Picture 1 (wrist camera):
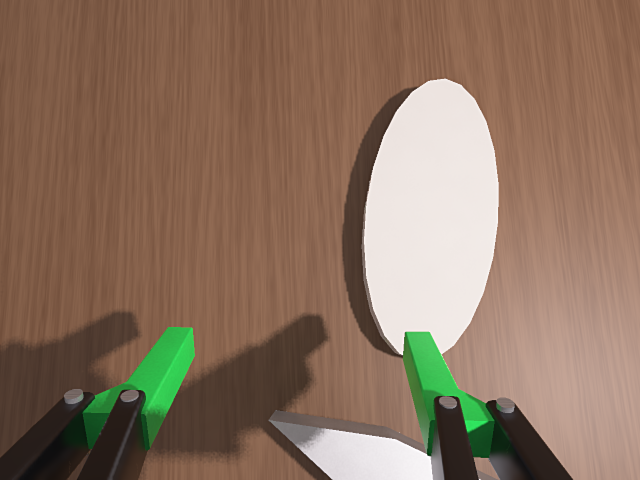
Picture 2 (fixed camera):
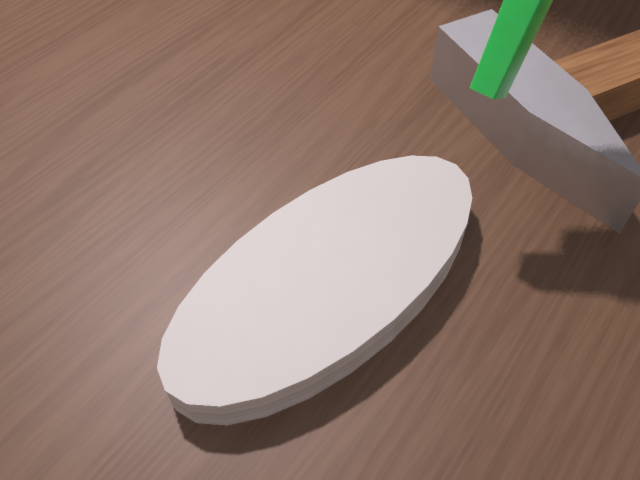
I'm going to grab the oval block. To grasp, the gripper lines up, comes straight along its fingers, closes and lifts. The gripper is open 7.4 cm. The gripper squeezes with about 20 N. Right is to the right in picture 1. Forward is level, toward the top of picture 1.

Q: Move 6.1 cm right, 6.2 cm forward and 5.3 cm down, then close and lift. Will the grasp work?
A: Yes

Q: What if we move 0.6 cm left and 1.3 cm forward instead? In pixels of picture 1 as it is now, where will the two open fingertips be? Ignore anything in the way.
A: (179, 306) and (386, 309)

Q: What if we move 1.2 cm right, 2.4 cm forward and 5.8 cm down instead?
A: (252, 290) and (407, 293)

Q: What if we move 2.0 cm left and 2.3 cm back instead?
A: (132, 410) and (347, 414)

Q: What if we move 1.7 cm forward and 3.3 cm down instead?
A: (215, 300) and (390, 303)

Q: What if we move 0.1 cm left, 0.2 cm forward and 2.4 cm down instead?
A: (207, 338) and (392, 341)

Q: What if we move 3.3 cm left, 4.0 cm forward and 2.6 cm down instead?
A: (136, 244) and (311, 247)
